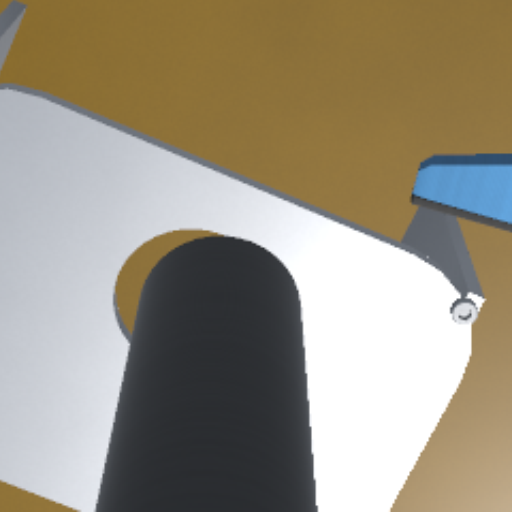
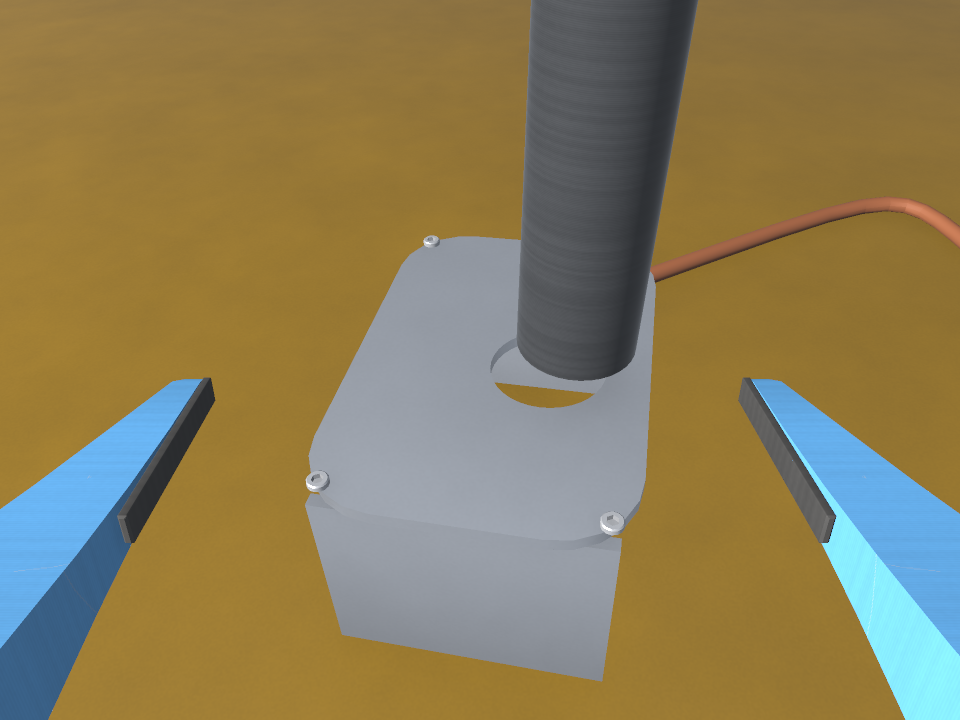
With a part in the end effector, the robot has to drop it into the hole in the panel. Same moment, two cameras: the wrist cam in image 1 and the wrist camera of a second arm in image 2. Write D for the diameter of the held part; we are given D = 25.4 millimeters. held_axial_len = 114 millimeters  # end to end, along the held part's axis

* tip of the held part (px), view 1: (220, 311)
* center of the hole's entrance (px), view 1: (192, 301)
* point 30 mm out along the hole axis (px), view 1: (177, 407)
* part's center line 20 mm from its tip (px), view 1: (215, 379)
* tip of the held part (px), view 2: (576, 340)
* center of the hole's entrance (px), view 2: (548, 367)
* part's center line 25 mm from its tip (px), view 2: (587, 240)
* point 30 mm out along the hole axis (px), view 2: (551, 255)
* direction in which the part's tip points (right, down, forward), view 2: [0.00, 0.75, 0.66]
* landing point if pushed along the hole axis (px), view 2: (573, 379)
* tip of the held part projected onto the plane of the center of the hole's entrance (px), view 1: (223, 278)
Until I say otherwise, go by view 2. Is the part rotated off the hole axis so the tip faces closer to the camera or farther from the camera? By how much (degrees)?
0°
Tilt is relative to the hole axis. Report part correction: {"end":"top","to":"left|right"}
{"end":"top","to":"left"}
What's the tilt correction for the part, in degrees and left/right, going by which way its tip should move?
2° right
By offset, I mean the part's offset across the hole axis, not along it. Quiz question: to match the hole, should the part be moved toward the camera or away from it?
Away from it
